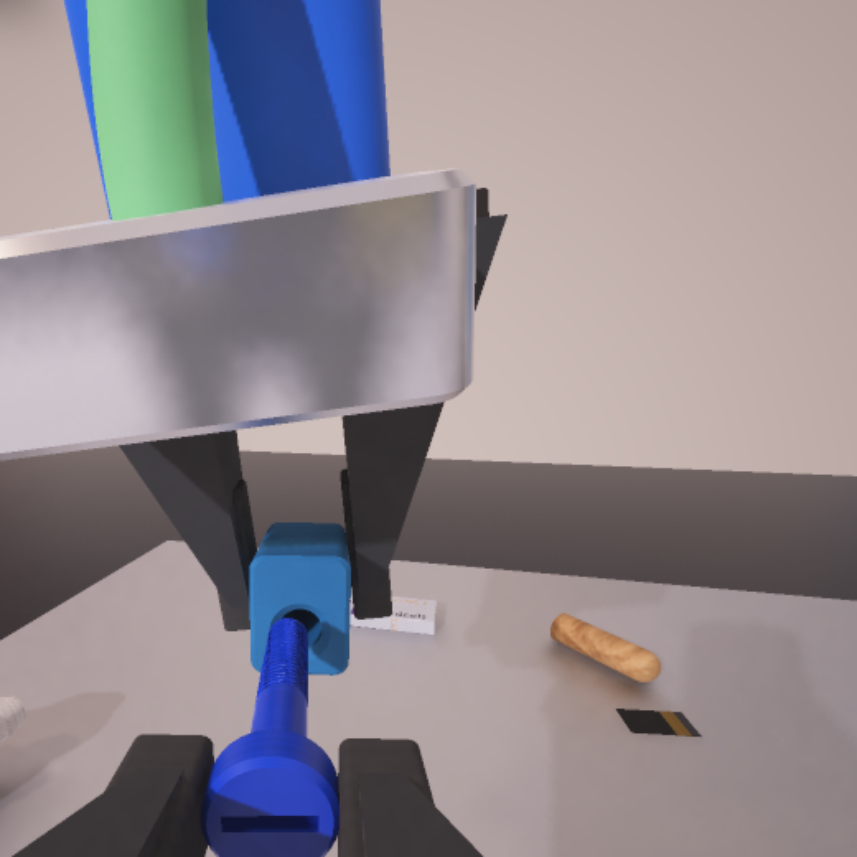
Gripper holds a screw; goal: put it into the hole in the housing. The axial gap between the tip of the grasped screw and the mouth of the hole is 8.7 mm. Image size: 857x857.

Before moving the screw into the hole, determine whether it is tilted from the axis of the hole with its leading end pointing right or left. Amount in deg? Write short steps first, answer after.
Leading end at (288,636)
50 mm back along its center line: (270,822)
If it were straight, that would be at (255,825)
The difference has a component of 14.6 px right
At about 9.34 px/mm, that's 14.6 / 9.34 = 1.6 mm
Its tail end leans asin(1.6 / 50) = 2° that way, so its leading end points left
Answer: left, 2°

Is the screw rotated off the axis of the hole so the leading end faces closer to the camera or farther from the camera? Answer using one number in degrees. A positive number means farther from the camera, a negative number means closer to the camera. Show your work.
If it were straight, the screw would be seen about 24° from end-on
It's seen about 23° from end-on
Its tail end leans 24 - 23 = 1° closer to the camera, so its leading end points farther from the camera
Answer: 1

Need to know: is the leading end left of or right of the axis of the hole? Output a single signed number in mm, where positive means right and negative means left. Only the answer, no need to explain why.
-2.3

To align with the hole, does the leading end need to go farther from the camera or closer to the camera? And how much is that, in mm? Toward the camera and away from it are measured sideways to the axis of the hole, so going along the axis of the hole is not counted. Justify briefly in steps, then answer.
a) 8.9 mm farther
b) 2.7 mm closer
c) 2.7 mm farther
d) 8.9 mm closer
Leading end at (288,636), hole at (299,633)
Gap along the axis ≈ 8.7 mm
Pushed straight in, it lands at (291,619)
Its miss has a component of 12.0 px closer to the camera
Scale that way ≈ 4.43 px/mm
Offset = 12.0 / 4.43 = 2.7 mm
Answer: c
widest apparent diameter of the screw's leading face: 39 px
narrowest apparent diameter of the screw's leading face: 36 px
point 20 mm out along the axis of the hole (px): (294,678)
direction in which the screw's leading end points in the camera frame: [-0.02, -0.21, 0.98]
